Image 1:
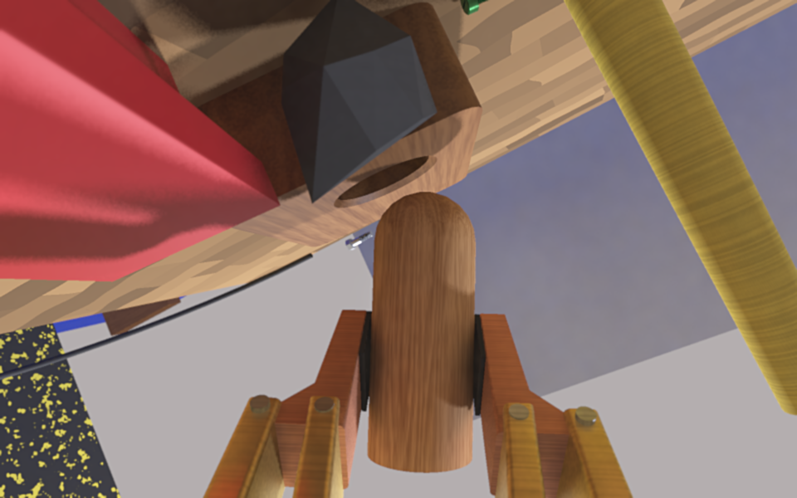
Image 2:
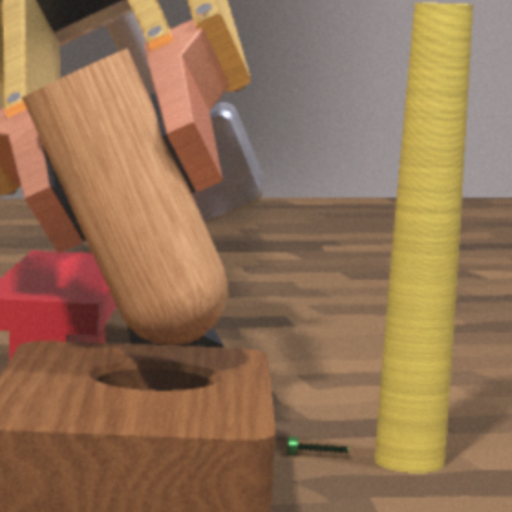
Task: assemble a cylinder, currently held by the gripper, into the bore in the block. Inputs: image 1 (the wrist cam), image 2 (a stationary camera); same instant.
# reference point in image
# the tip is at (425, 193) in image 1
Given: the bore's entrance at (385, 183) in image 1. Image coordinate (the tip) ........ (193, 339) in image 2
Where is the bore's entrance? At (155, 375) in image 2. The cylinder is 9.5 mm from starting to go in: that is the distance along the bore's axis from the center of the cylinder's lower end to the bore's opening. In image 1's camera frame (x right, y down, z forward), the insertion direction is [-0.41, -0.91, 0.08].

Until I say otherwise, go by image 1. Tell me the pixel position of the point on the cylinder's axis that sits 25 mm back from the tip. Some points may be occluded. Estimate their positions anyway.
(423, 273)

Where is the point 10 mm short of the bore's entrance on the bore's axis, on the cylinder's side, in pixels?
(398, 210)

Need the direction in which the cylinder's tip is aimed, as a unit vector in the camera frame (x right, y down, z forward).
[0.03, -1.00, 0.08]

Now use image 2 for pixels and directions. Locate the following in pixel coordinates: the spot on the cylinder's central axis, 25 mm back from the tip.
(156, 257)

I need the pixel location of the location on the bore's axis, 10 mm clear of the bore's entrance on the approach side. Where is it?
(156, 339)

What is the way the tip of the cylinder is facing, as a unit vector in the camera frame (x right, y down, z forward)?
[0.41, 0.89, 0.19]

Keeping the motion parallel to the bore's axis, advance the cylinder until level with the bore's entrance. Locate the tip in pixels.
(192, 372)

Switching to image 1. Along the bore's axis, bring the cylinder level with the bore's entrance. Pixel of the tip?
(413, 166)

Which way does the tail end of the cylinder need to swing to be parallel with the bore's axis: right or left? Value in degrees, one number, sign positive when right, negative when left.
26

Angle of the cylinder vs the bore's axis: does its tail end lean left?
Yes

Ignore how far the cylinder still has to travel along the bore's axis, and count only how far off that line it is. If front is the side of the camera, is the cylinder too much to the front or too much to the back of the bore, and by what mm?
Too much to the front, 5.2 mm.

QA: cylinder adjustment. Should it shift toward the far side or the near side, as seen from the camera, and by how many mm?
Far side, 5.2 mm

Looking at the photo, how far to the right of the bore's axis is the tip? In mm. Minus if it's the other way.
10.2

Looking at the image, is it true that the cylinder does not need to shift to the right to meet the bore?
Yes

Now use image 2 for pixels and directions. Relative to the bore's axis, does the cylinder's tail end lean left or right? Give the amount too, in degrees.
26° left
